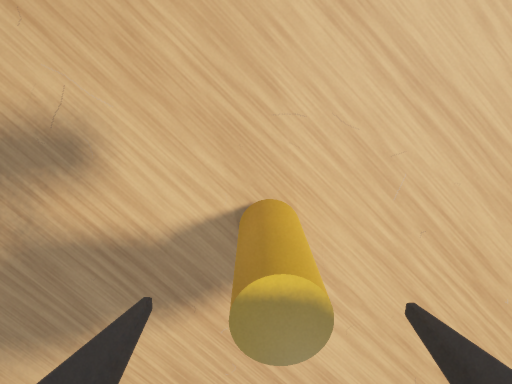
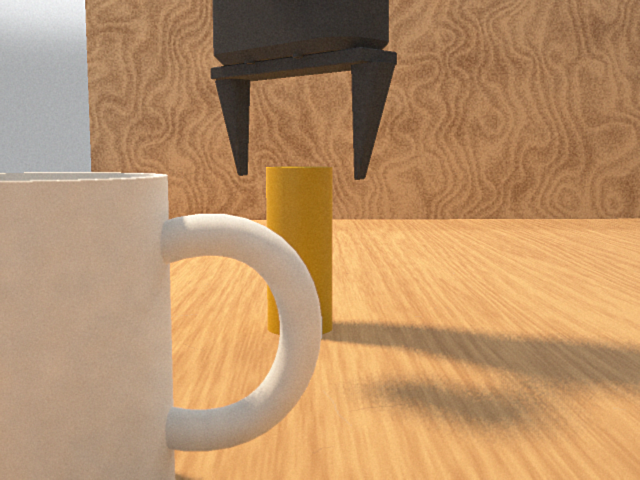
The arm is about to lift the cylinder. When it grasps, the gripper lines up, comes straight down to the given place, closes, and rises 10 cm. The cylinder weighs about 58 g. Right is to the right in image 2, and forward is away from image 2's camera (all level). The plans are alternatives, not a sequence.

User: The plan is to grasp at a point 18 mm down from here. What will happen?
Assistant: It's held firmly, and lifts cleanly.

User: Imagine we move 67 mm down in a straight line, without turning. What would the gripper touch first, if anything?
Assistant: The cylinder

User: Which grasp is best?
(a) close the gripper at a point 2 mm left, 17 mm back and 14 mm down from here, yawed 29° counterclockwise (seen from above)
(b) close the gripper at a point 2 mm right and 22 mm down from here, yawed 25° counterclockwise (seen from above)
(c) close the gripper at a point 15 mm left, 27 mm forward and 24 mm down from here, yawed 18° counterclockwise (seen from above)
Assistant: (b)

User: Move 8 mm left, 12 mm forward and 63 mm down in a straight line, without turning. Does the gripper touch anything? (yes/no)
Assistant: yes

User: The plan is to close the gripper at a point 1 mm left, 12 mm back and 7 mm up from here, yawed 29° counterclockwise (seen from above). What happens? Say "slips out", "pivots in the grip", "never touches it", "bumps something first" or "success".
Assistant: never touches it

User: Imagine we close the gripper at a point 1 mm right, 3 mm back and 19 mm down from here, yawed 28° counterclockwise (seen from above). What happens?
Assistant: It's held firmly, and lifts cleanly.

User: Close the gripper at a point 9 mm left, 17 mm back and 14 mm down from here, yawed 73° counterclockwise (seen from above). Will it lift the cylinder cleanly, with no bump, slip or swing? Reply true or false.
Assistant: false

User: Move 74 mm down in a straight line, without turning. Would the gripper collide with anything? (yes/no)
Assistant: yes

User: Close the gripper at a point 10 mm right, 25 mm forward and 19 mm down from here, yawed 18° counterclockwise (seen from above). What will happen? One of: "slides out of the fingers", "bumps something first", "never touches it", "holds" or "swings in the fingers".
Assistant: never touches it

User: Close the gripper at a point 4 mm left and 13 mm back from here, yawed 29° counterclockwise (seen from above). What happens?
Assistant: It slips out as the fingers close.
